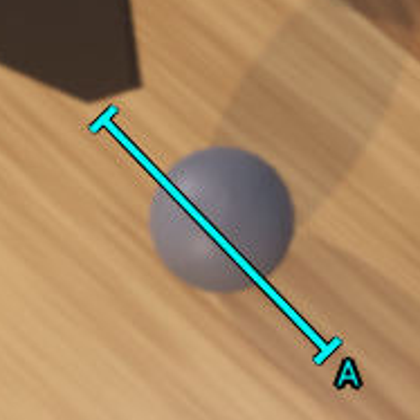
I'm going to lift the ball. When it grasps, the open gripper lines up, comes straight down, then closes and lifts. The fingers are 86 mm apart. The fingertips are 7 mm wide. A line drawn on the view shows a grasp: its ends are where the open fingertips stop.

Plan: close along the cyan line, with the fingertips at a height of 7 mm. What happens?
It's held firmly, and lifts cleanly.
